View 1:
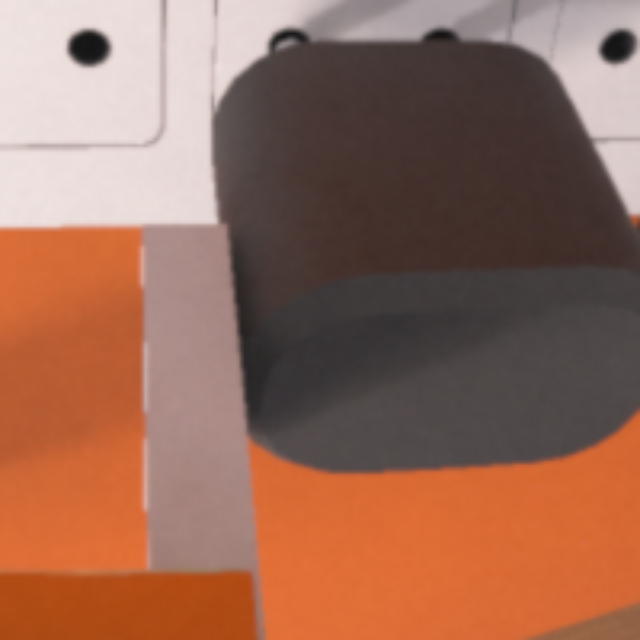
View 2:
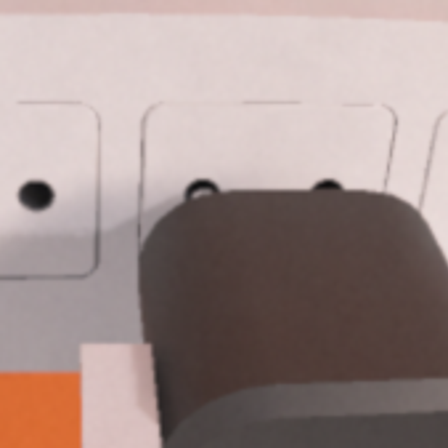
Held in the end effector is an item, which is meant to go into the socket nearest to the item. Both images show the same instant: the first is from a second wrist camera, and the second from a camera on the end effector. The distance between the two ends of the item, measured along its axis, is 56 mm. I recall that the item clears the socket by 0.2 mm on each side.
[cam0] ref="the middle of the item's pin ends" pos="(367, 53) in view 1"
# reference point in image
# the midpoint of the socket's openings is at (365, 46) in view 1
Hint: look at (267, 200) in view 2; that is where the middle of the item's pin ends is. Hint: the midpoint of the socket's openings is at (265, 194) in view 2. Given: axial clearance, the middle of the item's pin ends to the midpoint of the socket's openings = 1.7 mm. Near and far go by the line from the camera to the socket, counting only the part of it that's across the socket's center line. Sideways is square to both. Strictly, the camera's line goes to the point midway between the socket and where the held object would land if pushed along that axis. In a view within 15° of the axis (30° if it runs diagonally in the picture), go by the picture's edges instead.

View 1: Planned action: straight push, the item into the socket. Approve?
Yes. It's lined up and straight, so push it straight in.
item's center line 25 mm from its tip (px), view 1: (405, 178)
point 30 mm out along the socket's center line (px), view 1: (411, 198)
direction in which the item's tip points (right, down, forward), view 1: [-0.01, -0.57, 0.82]
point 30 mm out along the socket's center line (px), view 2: (303, 321)
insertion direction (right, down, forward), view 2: [-0.01, -0.57, 0.82]
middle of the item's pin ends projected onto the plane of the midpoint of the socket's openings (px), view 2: (265, 195)
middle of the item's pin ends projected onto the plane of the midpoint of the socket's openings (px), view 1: (364, 45)
